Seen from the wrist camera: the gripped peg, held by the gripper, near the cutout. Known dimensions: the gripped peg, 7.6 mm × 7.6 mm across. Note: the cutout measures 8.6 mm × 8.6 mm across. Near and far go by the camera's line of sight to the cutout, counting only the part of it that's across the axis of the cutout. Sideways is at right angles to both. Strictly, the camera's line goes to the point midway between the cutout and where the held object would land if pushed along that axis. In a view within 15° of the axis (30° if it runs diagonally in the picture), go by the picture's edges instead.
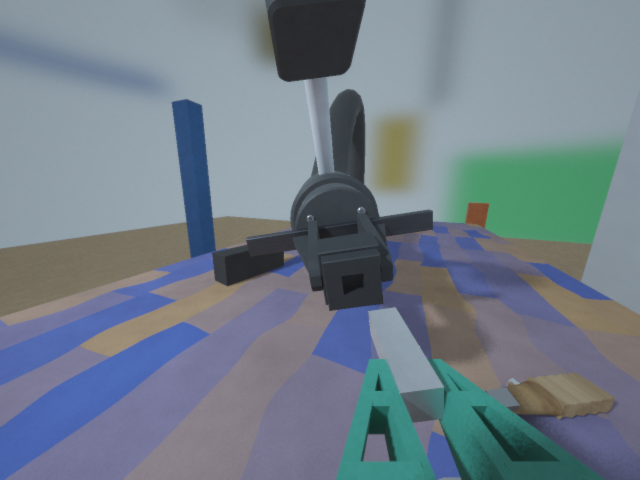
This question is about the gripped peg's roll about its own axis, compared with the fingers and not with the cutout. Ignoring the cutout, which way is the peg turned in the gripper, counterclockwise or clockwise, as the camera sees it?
It's turned counterclockwise in the gripper.
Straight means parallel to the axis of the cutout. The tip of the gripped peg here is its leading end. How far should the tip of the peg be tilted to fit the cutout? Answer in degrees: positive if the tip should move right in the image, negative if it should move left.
+1.6°
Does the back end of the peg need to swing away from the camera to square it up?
Yes
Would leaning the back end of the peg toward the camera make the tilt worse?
Yes
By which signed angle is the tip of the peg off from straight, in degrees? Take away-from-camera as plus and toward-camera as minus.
+2.4°
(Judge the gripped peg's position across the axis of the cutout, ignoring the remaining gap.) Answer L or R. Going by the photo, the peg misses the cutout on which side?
R
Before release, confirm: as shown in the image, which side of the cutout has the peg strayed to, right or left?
Right
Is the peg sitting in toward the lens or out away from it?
in
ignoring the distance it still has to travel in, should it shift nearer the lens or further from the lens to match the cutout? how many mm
further from the lens, 2 mm
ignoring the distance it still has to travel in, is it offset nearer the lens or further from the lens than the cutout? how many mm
nearer the lens, 2 mm
